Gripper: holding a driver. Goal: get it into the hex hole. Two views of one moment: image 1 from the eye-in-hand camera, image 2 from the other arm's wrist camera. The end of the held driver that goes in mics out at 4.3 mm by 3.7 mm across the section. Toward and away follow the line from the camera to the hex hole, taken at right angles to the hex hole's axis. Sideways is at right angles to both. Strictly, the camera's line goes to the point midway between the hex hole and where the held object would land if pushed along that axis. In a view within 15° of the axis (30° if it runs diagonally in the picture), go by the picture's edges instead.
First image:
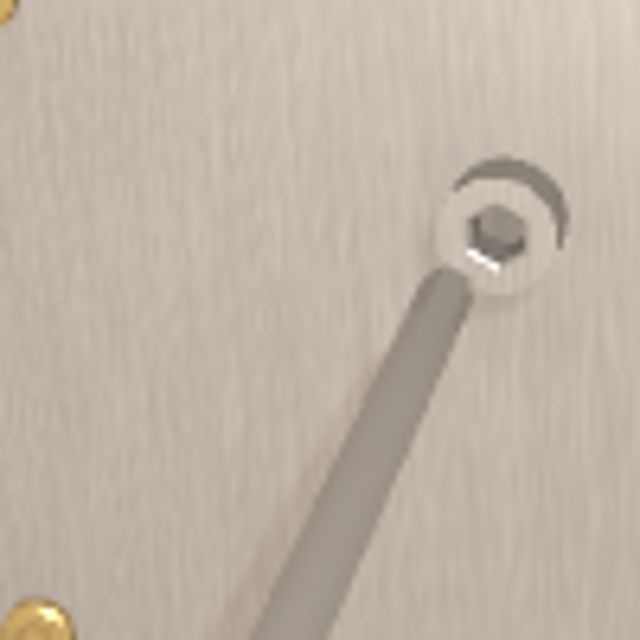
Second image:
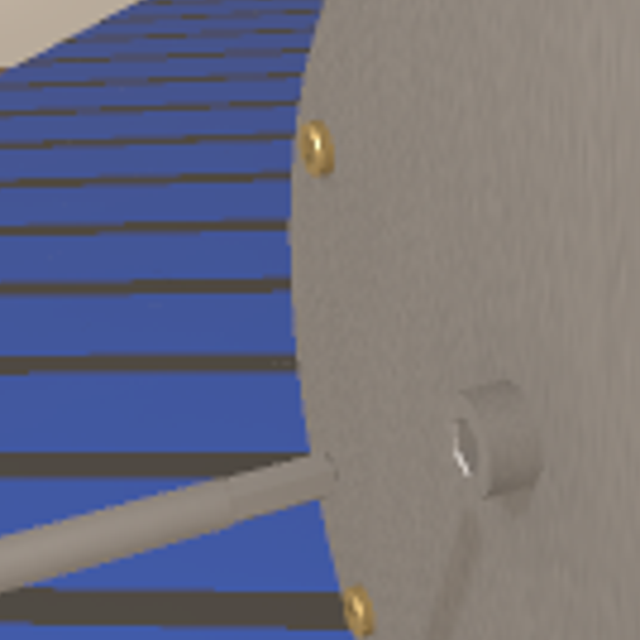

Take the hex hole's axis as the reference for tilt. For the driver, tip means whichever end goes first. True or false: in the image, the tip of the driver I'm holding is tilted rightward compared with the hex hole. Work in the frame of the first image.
False

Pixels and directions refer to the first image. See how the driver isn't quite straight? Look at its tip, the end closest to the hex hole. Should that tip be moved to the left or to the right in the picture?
Right

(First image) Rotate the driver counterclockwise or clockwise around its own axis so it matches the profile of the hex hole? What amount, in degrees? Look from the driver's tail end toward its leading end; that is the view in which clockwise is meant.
Hard to tell from this view: somewhere between 20.0° clockwise and 10.0° counterclockwise. I'd look again from closer, or from another side.
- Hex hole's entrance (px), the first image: [496, 236]
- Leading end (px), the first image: [448, 288]
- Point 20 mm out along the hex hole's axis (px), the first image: [449, 324]
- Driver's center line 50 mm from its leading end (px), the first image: [320, 568]
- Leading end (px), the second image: [329, 473]
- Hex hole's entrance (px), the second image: [465, 446]
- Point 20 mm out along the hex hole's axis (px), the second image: [256, 501]
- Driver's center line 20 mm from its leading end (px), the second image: [110, 534]
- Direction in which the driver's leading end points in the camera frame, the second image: [0.89, -0.21, 0.41]
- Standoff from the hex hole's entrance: 13 mm
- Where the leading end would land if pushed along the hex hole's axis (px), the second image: [457, 440]
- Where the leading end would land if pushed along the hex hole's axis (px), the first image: [478, 235]
